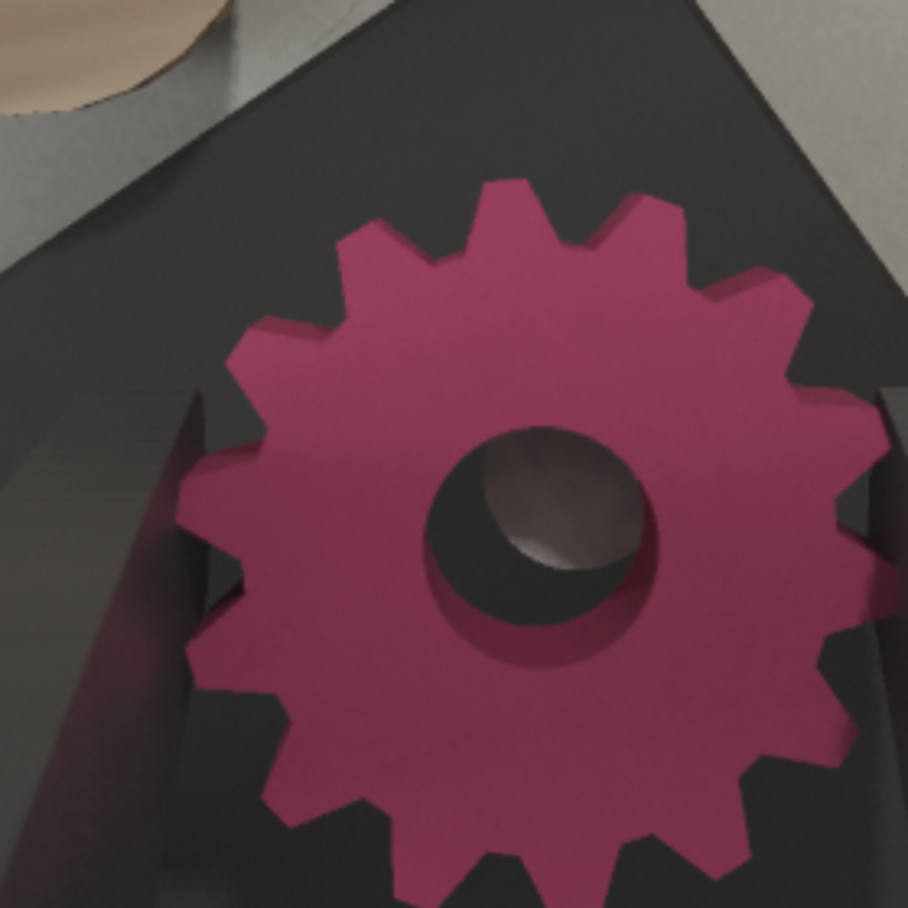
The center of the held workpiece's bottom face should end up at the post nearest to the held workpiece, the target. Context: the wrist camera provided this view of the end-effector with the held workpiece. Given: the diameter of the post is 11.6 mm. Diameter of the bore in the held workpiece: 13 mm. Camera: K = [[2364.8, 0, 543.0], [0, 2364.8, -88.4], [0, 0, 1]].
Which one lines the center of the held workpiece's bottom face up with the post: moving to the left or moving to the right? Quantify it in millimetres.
right, 2.6 mm
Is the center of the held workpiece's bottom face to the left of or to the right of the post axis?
left
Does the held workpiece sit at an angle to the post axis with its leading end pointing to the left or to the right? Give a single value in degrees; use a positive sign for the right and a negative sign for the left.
-2
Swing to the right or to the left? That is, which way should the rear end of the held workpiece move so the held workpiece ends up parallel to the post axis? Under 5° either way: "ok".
ok
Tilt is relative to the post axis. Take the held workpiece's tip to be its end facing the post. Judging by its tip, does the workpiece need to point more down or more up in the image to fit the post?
down
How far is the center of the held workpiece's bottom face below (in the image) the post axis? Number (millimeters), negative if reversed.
2.3
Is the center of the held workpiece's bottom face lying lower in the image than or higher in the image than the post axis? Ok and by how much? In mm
lower, 2.3 mm
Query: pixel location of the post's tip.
(577, 473)
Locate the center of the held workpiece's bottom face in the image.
(534, 515)
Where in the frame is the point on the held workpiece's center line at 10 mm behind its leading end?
(540, 541)
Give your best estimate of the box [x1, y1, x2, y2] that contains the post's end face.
[483, 377, 671, 570]
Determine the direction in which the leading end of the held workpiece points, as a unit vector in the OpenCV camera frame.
[-0.03, 0.11, 0.99]
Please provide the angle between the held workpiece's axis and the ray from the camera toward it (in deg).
8°
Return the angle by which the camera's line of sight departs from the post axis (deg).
4°
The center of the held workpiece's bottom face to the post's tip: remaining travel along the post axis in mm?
Unclear from nearly end-on: roughly 0 to 16 mm. A side view would help.
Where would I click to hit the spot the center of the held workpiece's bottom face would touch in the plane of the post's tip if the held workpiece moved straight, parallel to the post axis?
(534, 511)
